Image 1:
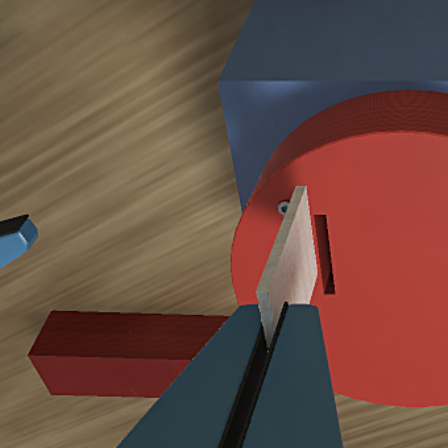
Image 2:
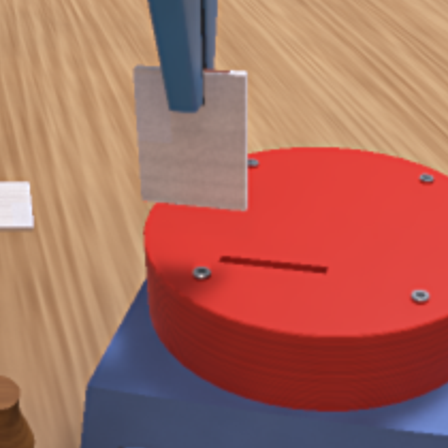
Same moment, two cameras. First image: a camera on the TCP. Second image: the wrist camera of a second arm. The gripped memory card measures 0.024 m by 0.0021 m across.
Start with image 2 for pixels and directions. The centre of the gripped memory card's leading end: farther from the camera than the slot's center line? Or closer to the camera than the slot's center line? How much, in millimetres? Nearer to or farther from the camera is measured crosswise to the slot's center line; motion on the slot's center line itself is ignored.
4.5 mm farther
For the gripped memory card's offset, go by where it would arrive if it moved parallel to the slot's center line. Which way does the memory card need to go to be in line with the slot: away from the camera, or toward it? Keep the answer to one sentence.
It needs to go toward the camera.
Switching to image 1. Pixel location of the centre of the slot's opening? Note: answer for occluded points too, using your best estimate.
(324, 255)
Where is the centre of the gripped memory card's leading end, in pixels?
(307, 230)
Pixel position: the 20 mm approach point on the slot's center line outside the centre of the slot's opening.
(308, 314)
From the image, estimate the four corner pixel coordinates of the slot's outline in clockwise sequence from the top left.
(313, 214), (326, 214), (335, 294), (323, 294)
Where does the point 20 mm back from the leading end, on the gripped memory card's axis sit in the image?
(286, 295)
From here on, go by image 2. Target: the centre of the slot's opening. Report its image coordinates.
(273, 264)
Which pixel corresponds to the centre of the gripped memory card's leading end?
(194, 204)
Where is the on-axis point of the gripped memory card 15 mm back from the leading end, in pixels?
(192, 143)
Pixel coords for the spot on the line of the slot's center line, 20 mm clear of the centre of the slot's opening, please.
(273, 186)
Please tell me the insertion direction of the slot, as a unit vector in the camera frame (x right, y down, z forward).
[0.05, 0.87, 0.50]
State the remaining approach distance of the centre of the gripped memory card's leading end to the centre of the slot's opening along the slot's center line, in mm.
13.5 mm
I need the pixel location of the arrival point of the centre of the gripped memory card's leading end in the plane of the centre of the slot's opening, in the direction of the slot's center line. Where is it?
(196, 255)
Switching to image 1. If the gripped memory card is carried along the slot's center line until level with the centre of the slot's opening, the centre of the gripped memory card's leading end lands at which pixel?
(319, 194)
